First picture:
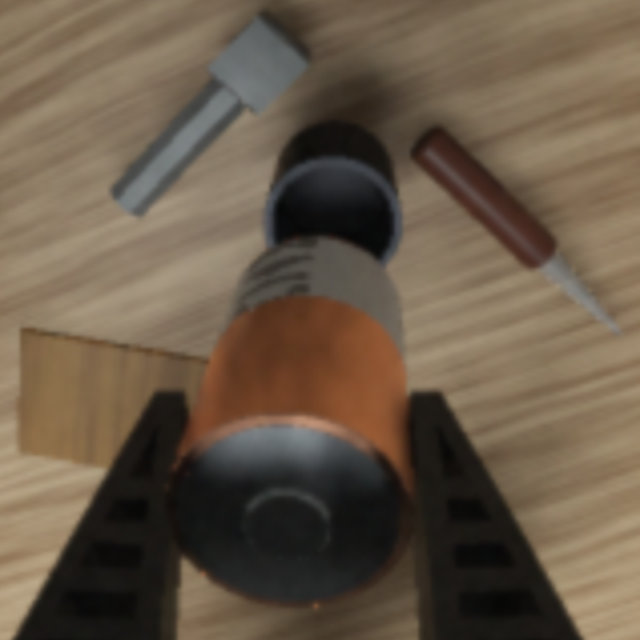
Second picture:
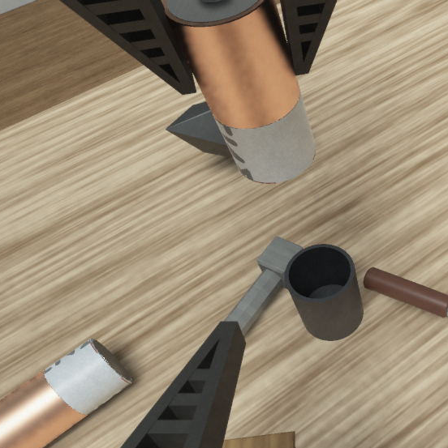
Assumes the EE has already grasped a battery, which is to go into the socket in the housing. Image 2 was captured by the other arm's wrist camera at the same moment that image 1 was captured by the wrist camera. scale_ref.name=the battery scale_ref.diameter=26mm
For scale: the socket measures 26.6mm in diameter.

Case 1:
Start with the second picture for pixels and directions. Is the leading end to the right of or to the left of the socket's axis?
left
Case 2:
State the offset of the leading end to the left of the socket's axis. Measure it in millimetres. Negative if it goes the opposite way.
1
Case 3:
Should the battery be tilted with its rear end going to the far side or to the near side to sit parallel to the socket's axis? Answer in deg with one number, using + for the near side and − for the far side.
0
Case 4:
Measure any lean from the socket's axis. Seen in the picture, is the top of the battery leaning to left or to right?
left
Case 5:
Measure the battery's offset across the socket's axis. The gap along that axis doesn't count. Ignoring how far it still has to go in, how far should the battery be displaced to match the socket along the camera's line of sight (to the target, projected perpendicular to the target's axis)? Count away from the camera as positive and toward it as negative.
-6 mm
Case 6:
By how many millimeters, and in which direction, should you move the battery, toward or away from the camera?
6 mm toward the camera
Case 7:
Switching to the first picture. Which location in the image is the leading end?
[316, 316]
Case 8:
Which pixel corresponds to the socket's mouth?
[332, 225]
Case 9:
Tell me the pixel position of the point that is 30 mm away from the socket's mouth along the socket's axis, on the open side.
[330, 278]
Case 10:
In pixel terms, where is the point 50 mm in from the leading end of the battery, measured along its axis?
[287, 520]
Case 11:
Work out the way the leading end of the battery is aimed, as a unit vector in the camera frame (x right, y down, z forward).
[0.08, -0.48, 0.87]
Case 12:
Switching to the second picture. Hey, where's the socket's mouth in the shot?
[319, 272]
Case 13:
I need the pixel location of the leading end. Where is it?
[276, 154]
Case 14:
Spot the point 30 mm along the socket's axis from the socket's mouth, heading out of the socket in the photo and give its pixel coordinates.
[304, 226]
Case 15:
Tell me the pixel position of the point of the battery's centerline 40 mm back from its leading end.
[231, 34]
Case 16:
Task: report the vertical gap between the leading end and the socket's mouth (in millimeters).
60 mm
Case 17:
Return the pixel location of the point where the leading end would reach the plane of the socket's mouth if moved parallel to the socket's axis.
[312, 261]
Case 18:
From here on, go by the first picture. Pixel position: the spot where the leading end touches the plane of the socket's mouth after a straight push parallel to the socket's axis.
[324, 197]
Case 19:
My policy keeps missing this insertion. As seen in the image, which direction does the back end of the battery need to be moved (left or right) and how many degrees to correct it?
Right, 2 degrees
